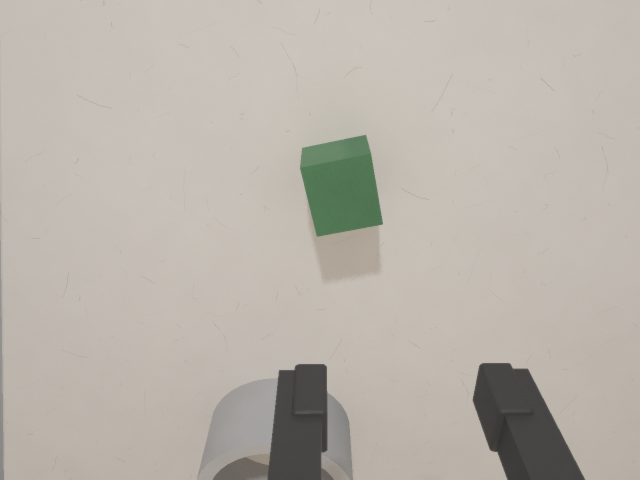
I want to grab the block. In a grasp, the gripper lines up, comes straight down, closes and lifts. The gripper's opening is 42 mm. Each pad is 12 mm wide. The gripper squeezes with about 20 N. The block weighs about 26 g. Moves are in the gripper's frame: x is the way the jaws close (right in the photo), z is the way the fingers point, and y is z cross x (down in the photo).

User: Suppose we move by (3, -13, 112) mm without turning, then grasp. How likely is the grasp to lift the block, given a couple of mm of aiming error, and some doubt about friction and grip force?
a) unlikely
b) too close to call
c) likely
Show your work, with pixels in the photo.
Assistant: Open fingertips: (330, 187) and (419, 186)
Their height above the table: 11 mm
Way in: a finger hits the block at (312, 214).
Answer: a

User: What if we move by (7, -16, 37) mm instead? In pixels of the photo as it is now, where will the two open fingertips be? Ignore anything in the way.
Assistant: (347, 266) and (473, 265)

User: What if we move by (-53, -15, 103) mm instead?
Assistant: (208, 191) and (300, 190)

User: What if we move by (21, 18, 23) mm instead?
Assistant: (388, 371) and (511, 370)

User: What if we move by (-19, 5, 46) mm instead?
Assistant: (275, 302) and (388, 301)

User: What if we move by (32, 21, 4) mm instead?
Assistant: (430, 423) and (565, 422)

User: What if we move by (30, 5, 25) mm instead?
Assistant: (415, 338) and (542, 338)

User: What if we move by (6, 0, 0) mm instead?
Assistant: (347, 383) and (495, 382)

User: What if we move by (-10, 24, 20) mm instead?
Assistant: (297, 390) and (419, 389)
